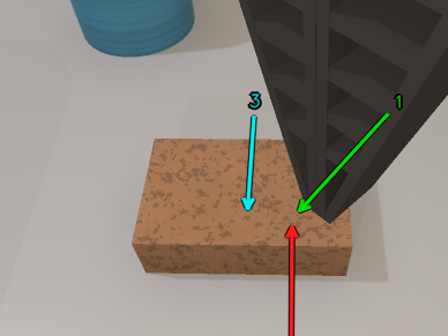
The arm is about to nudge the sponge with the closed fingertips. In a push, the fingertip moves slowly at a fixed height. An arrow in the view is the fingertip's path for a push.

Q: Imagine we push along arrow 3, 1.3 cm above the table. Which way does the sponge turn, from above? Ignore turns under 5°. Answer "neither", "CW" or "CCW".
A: neither
